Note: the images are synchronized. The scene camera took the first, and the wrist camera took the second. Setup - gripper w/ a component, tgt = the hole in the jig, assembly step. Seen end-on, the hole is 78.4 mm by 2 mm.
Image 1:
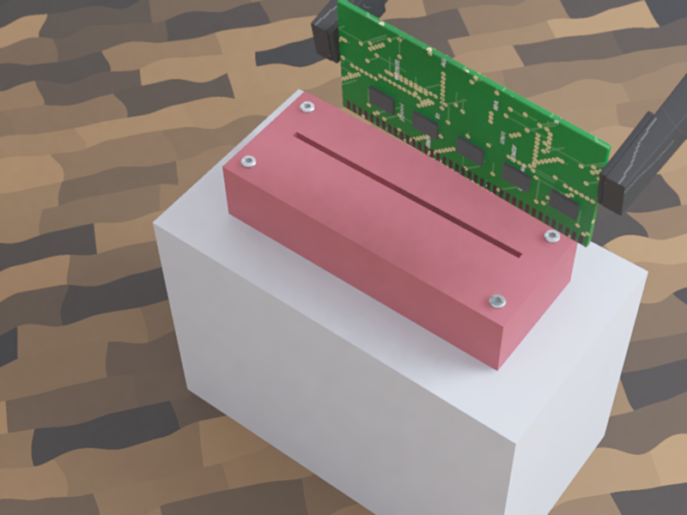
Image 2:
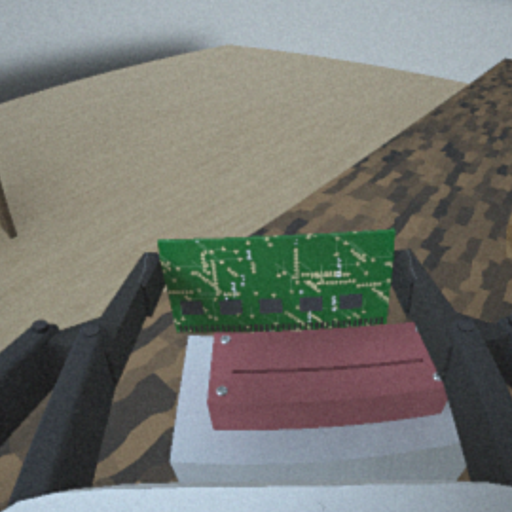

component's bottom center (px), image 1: (461, 172)
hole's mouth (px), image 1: (402, 192)
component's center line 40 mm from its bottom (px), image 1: (468, 70)
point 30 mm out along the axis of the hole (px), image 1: (404, 117)
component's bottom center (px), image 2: (281, 330)
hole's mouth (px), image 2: (330, 368)
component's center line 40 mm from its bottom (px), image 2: (275, 237)
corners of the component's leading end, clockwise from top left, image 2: (182, 330), (381, 322), (381, 324), (181, 333)
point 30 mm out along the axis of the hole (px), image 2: (336, 317)
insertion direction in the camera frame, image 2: [0.00, 0.90, 0.43]
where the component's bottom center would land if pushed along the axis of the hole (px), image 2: (281, 367)
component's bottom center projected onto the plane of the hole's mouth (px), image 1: (457, 227)
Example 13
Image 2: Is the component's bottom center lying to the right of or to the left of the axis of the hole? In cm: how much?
left, 1.97 cm
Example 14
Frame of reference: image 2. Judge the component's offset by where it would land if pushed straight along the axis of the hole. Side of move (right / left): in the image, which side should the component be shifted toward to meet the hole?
Right
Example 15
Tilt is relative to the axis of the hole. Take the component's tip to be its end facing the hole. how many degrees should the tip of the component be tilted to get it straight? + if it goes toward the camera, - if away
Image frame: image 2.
-4°
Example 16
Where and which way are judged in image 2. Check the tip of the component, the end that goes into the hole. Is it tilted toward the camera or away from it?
Toward the camera
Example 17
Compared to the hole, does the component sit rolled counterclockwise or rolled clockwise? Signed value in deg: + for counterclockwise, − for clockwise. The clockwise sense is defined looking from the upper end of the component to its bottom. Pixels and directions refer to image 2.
-1
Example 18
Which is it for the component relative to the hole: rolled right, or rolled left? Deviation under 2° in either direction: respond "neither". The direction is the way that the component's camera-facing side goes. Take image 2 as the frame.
neither
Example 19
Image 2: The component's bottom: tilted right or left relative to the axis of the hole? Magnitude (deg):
right, 3°
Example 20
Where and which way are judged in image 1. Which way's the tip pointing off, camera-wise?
Away from the camera.
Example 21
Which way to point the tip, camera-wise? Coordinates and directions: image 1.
Toward the camera.
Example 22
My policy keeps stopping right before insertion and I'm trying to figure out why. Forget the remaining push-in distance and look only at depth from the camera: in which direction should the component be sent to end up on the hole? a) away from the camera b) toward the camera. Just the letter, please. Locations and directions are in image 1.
a
